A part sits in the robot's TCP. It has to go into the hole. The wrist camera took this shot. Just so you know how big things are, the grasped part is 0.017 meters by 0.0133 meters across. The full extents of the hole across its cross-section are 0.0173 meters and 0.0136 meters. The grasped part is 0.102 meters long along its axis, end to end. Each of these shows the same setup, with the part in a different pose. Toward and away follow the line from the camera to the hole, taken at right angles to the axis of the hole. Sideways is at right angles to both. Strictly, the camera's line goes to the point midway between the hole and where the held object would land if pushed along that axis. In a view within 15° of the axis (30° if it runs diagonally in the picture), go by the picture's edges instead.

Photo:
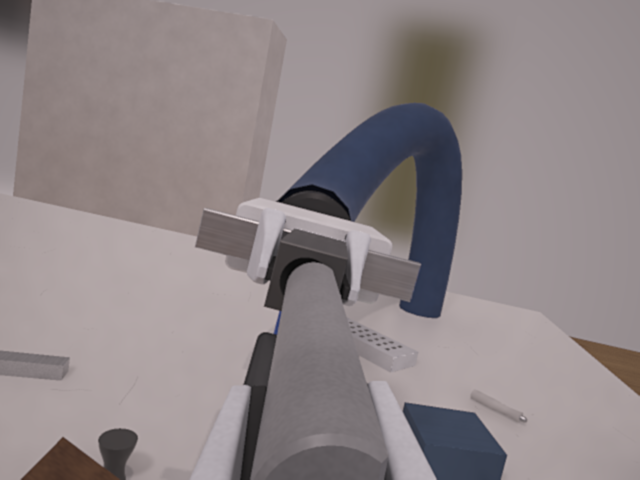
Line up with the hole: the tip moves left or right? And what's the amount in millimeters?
3.0 mm left
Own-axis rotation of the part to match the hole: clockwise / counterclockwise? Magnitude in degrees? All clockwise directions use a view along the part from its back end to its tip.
4° clockwise
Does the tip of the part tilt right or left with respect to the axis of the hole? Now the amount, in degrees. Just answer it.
4° left

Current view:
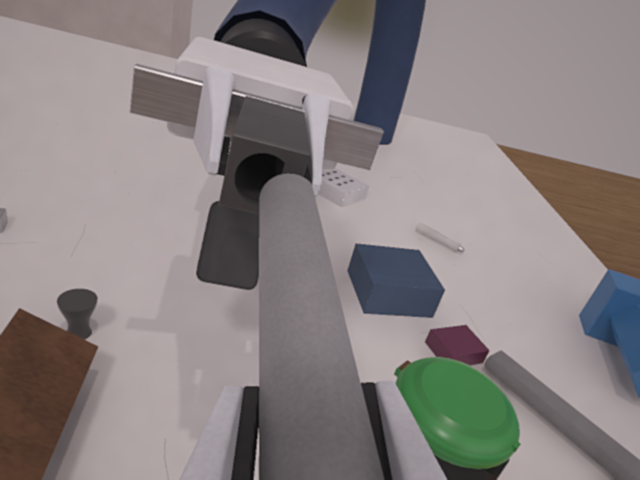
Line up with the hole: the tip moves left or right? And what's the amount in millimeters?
7.7 mm left
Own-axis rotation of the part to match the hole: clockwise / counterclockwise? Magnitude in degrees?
4° counterclockwise
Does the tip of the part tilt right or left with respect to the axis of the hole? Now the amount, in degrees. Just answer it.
3° left

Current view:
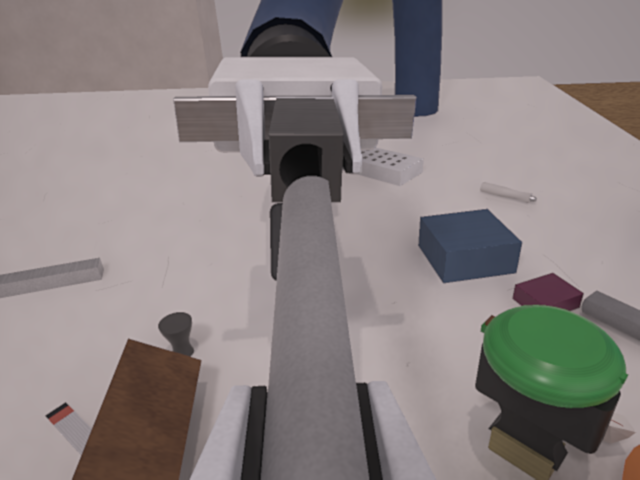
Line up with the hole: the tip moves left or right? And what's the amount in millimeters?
1.2 mm left
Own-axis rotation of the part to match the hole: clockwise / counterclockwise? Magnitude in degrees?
1° clockwise
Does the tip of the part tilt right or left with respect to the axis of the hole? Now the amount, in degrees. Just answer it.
0°

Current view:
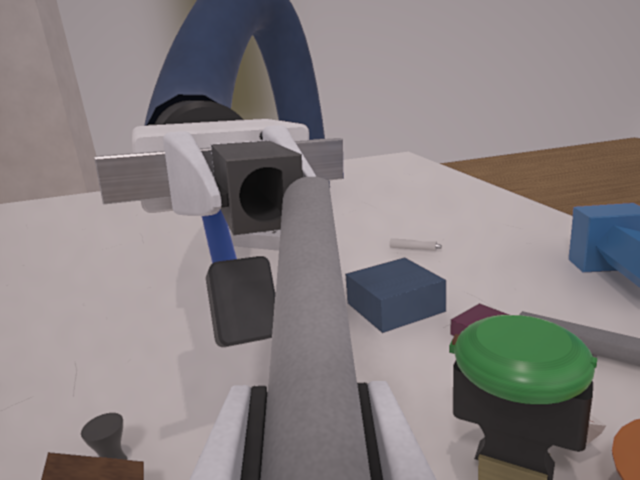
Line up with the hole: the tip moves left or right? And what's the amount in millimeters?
11.5 mm left
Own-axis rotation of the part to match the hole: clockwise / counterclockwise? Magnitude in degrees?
2° counterclockwise
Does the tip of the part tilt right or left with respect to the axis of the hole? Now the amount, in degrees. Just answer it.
15° right

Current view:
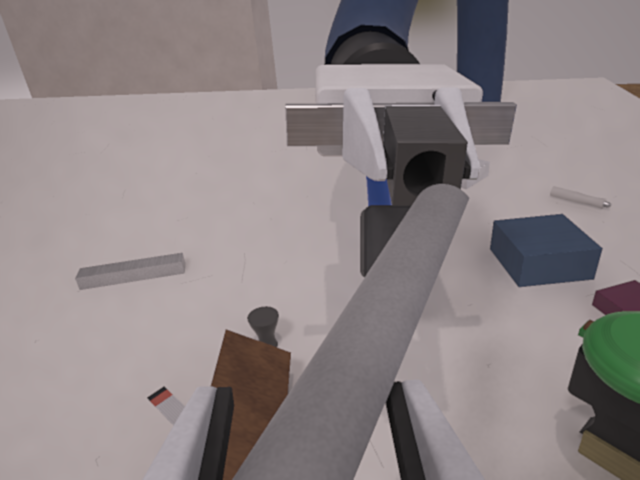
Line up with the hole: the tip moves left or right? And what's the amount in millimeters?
0.1 mm right
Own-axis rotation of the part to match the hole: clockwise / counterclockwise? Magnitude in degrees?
15° counterclockwise
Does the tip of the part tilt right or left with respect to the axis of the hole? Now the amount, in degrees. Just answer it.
19° right

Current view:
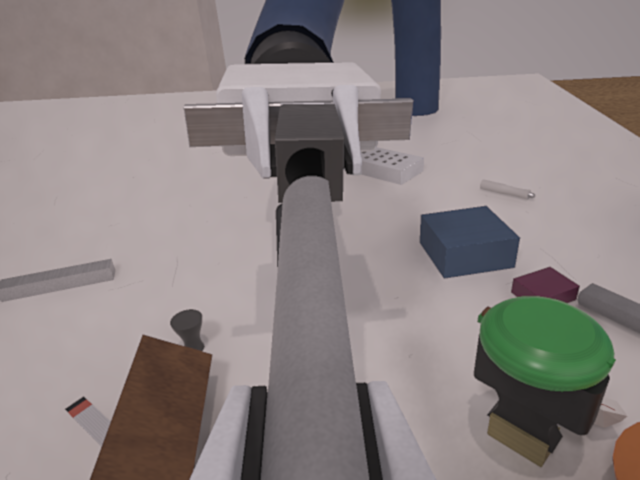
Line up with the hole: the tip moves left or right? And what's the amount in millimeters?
0.0 mm
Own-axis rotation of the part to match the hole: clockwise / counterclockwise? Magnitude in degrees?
0°
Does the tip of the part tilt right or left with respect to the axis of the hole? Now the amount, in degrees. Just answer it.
0°
